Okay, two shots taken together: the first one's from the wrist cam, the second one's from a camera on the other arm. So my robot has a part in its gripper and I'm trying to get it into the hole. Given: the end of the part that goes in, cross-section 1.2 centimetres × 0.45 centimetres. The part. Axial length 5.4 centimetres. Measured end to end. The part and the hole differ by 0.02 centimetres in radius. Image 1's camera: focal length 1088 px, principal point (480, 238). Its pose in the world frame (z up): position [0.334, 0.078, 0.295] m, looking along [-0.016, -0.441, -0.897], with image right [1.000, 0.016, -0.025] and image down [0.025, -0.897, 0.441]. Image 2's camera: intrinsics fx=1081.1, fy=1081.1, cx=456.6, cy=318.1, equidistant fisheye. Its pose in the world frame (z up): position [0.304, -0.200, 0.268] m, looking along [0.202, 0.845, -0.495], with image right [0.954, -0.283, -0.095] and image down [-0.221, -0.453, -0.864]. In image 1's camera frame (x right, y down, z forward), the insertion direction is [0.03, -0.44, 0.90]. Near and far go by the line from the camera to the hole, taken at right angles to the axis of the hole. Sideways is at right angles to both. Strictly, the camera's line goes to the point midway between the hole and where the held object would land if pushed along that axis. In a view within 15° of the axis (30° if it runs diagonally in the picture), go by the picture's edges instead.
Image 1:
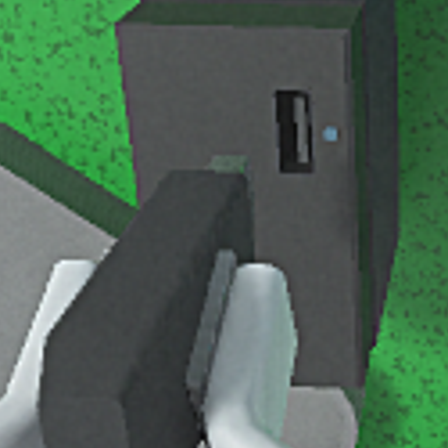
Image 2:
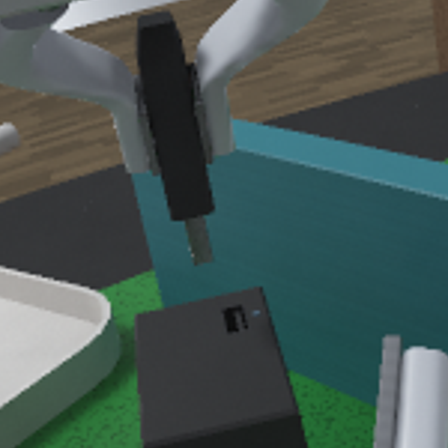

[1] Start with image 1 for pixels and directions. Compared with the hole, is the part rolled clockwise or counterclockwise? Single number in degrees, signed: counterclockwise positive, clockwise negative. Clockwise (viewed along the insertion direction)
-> 0

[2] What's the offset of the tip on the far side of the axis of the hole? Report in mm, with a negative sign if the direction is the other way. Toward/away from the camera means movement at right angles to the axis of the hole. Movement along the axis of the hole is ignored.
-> 4

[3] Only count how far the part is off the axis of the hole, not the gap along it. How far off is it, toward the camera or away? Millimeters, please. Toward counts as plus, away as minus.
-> -4 mm

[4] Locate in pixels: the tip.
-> (236, 199)

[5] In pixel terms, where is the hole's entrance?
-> (294, 132)

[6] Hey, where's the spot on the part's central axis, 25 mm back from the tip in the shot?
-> (183, 295)

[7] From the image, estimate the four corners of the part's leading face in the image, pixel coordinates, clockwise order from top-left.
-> (215, 154), (251, 155), (258, 242), (223, 241)

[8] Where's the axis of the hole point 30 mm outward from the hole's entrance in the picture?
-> (248, 224)

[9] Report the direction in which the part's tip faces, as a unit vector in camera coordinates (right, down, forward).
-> [0.03, -0.44, 0.90]

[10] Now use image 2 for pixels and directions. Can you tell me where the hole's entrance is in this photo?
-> (235, 319)

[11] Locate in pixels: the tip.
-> (202, 252)

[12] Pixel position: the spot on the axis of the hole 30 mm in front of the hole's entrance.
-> (209, 200)

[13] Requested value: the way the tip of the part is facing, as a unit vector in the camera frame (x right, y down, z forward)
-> [0.10, 0.87, 0.49]

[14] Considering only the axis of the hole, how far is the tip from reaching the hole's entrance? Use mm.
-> 19 mm

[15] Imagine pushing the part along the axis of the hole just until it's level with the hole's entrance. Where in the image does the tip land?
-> (218, 326)

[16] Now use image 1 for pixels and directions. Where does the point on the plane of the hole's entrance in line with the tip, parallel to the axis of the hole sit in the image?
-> (267, 144)

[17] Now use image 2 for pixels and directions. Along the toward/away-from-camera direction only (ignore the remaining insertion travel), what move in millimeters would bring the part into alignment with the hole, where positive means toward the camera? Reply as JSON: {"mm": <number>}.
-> {"mm": -2}

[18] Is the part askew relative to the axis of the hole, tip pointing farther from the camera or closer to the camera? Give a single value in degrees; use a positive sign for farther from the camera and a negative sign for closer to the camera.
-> 0
